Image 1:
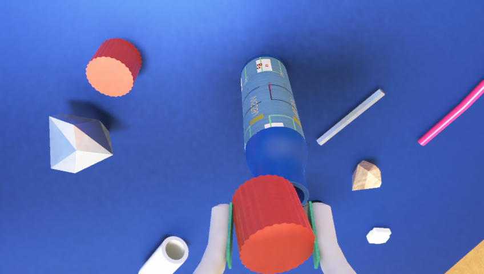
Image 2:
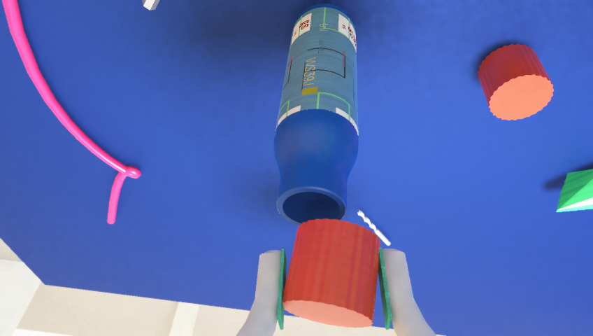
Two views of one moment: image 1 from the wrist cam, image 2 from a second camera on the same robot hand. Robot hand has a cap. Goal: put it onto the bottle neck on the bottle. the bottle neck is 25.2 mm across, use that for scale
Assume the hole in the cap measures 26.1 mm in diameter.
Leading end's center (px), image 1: (263, 200)
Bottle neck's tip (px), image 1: (283, 198)
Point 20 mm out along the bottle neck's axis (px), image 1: (289, 235)
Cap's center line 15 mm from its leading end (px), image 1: (271, 225)
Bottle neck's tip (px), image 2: (311, 209)
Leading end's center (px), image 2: (338, 237)
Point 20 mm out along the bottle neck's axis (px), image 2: (307, 260)
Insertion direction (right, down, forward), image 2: [0.09, -0.76, 0.64]
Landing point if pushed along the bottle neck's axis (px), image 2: (338, 222)
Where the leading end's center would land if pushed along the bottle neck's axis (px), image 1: (262, 189)

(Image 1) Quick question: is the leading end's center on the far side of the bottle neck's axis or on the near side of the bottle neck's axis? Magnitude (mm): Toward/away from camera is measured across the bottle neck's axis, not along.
9 mm to the near side

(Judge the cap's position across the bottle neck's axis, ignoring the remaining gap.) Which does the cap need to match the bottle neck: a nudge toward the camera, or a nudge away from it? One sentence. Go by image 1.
It needs a nudge away from the camera.

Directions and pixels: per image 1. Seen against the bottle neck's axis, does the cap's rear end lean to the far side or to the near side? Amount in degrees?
7 deg to the near side

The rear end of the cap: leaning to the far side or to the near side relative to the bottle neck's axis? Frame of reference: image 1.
Near side

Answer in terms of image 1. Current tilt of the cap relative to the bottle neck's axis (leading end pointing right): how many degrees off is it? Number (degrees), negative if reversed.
-8

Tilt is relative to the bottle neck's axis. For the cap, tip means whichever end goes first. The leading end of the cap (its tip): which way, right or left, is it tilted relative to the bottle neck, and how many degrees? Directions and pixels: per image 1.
Left, 8°

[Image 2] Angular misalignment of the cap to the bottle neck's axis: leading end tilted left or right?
Right

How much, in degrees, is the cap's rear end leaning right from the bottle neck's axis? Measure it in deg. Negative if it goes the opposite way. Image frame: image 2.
-7
